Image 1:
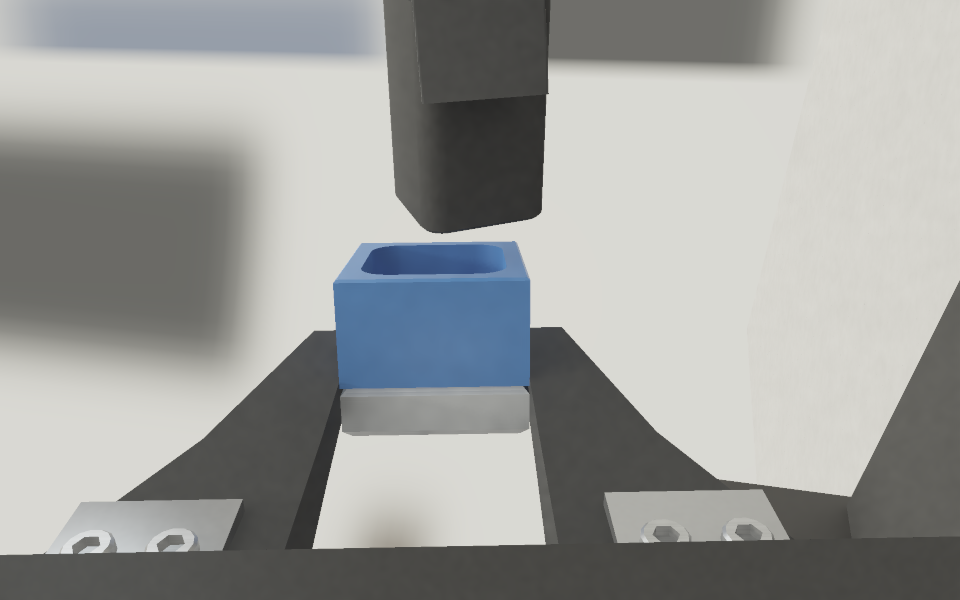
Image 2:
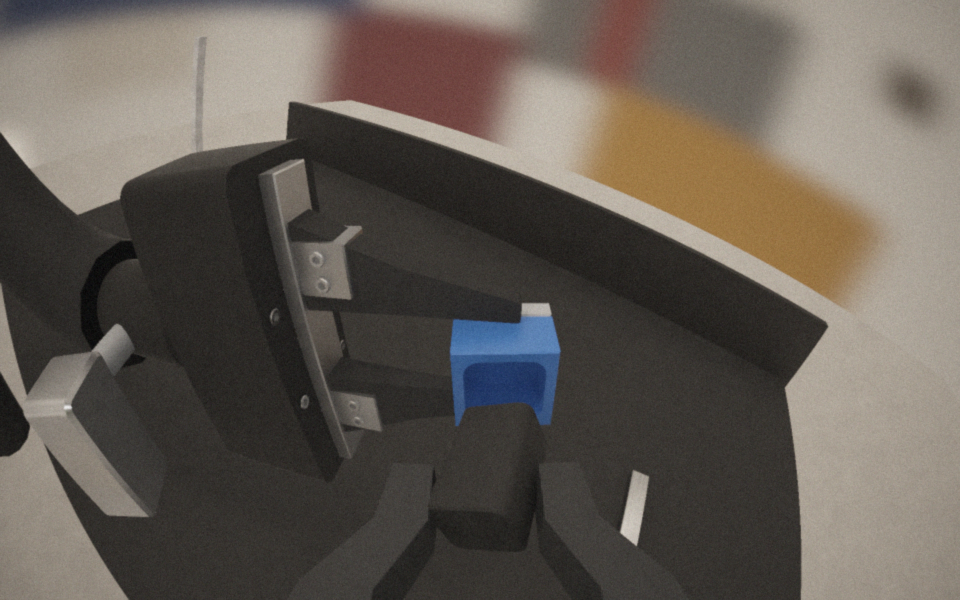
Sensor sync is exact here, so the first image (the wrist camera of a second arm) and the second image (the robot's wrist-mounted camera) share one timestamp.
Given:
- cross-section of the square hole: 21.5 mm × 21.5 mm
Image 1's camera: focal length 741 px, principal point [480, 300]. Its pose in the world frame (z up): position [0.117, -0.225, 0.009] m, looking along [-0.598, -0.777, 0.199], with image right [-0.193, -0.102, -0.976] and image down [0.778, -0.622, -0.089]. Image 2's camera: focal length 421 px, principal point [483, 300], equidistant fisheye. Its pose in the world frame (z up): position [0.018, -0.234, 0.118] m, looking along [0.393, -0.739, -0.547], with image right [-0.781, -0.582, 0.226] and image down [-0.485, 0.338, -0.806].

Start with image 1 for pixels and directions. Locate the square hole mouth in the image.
[435, 258]

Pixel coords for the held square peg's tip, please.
[466, 204]

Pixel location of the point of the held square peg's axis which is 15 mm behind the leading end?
[465, 106]

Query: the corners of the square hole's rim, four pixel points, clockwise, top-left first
[374, 245], [501, 244], [508, 273], [356, 275]

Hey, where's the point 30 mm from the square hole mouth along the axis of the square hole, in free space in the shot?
[430, 55]

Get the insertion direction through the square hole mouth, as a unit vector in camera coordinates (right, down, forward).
[0.01, 0.96, 0.27]

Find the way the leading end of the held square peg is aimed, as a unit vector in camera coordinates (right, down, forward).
[0.00, 0.87, 0.50]

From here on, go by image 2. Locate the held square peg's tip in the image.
[506, 428]

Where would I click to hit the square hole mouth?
[504, 393]

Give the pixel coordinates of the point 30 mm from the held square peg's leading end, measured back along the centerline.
[476, 528]

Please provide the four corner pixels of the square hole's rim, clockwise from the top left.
[462, 362], [548, 361], [541, 419], [465, 420]

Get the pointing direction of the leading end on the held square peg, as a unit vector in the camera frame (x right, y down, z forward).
[0.25, -0.51, 0.82]

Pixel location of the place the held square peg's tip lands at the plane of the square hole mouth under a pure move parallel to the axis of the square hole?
[505, 405]

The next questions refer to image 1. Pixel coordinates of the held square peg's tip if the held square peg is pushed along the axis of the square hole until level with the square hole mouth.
[467, 257]

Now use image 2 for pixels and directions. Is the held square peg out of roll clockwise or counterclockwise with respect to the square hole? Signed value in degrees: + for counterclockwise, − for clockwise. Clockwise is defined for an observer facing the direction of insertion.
21

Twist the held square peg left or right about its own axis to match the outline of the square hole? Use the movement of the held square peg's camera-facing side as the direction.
Right

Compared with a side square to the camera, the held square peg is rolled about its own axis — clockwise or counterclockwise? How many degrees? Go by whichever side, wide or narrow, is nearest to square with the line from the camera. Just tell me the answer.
Counterclockwise, 29°

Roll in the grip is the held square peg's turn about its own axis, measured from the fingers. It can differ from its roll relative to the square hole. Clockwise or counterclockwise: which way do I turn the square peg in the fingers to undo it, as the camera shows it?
clockwise

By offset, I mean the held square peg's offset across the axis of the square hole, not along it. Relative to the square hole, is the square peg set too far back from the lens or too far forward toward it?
Too far back from the lens, 5.0 mm.

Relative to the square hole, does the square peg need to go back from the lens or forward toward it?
Forward toward the lens, 5.0 mm.

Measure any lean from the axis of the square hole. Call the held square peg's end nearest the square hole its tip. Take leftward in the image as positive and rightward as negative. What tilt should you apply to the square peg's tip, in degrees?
14°

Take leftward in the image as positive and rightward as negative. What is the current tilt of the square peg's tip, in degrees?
-14°
